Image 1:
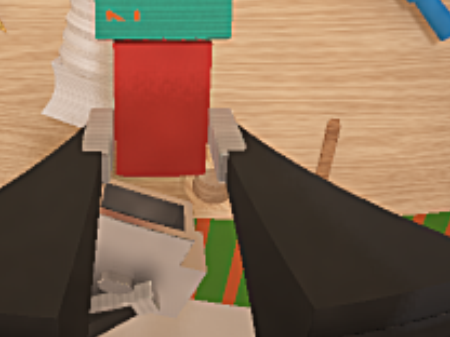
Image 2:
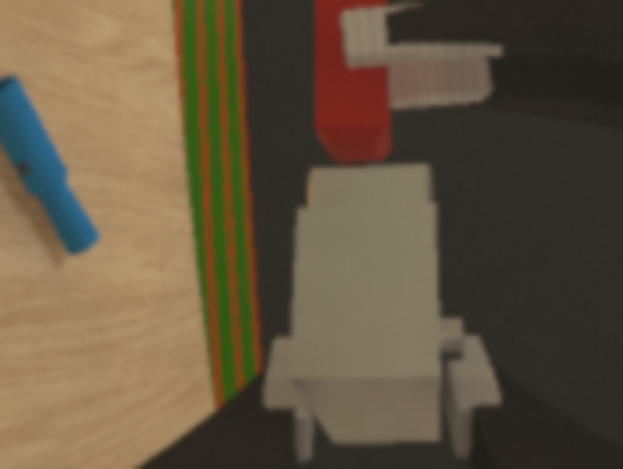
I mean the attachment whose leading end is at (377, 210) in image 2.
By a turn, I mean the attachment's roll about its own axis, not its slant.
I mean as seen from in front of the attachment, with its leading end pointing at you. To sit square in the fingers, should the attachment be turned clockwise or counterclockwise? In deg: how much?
5.7° counterclockwise

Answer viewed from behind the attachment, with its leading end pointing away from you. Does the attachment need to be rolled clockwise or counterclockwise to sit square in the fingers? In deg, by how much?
5.7° clockwise

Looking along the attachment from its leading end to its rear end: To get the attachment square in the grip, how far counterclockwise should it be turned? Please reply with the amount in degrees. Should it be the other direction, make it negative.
5.7
